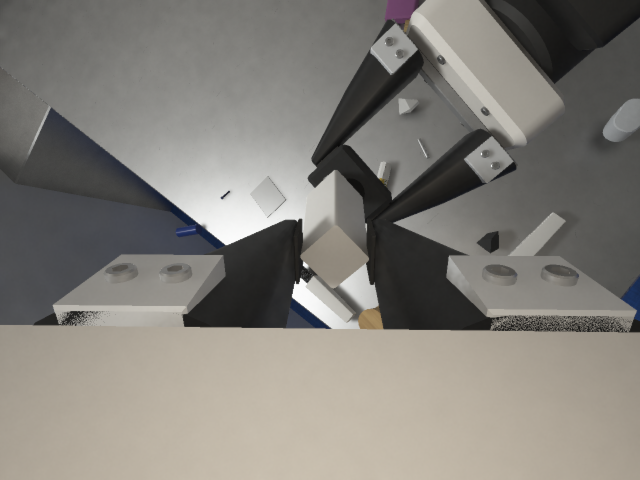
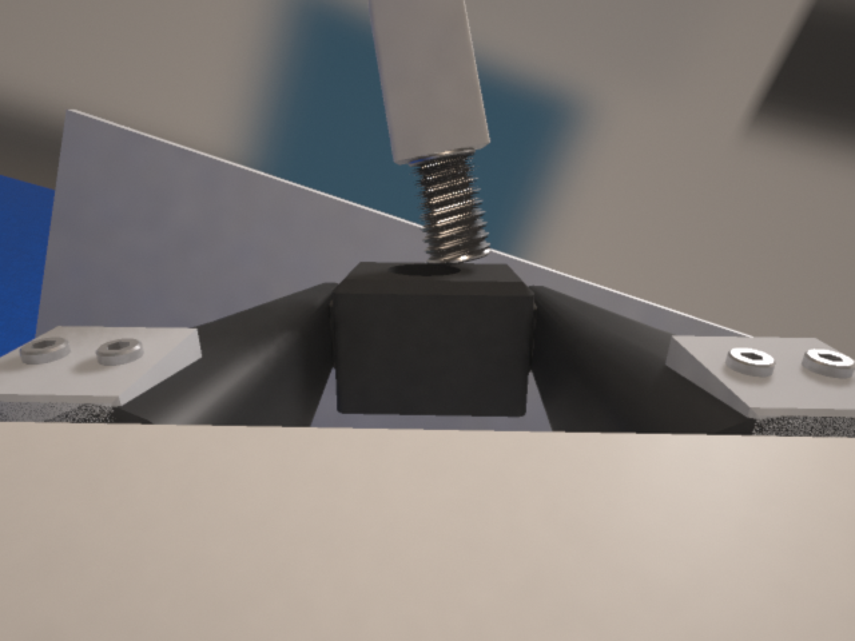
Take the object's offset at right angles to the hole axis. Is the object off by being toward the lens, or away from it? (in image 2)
Away from the lens, 3 mm.
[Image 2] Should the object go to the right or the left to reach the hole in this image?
The left
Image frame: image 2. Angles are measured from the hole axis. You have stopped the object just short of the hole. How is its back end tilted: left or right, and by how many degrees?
Left, 11°
